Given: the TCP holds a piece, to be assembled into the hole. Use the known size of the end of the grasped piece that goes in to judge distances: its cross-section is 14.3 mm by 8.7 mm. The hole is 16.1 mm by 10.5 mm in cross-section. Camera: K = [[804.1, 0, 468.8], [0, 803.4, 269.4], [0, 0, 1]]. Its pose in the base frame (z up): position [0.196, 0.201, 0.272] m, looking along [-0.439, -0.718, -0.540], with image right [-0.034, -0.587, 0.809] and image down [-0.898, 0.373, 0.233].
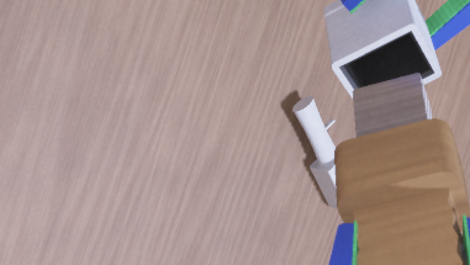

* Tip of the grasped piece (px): (391, 96)
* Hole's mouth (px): (387, 70)
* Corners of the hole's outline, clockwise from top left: (344, 68), (409, 35), (430, 72), (367, 103)
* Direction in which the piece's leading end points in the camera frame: [-0.14, -0.78, 0.61]
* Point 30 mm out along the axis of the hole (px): (407, 153)
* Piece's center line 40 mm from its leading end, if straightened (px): (421, 225)
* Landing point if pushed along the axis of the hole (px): (384, 63)
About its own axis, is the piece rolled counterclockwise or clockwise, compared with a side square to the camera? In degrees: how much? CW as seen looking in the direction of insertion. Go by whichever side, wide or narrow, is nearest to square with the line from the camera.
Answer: Counterclockwise, 10°
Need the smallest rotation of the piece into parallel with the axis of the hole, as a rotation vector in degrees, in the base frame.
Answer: [3, 5, -3]
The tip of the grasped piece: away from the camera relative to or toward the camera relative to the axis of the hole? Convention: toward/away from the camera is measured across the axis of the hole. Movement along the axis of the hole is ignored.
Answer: Toward
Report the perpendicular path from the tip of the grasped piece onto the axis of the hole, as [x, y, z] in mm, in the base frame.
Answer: [-1.5, -0.9, 0.1]
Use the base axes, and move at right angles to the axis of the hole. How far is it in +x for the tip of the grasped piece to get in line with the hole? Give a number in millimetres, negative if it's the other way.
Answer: -2
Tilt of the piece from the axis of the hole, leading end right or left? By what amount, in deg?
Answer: Right, 4°
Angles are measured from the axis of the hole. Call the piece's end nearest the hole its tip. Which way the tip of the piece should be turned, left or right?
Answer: It should be turned to the left.
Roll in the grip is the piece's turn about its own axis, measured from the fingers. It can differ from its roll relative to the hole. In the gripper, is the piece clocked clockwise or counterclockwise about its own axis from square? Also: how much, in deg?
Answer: Counterclockwise, 13°
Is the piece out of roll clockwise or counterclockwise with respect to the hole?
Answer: Clockwise
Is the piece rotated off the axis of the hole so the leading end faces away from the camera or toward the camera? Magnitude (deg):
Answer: Toward, 5°
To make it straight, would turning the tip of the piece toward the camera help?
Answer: No
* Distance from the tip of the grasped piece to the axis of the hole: 2 mm
